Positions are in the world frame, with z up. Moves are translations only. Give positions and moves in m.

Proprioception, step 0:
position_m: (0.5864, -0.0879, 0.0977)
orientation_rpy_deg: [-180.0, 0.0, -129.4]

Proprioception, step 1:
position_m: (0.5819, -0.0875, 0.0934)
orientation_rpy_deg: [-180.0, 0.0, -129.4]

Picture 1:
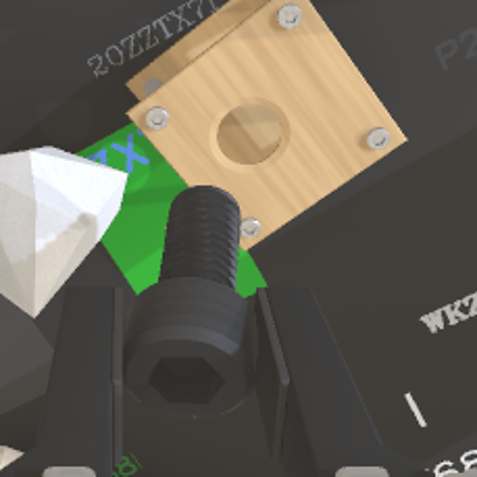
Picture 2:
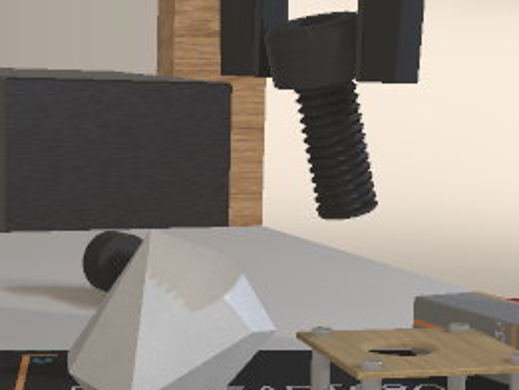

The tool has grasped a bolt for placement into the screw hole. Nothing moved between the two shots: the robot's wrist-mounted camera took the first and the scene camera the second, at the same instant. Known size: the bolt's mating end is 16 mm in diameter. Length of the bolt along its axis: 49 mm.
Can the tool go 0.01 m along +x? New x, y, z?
(0.5919, -0.0875, 0.0934)
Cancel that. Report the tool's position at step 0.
(0.5864, -0.0879, 0.0977)
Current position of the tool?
(0.5819, -0.0875, 0.0934)
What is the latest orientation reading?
[-180.0, 0.0, -129.4]
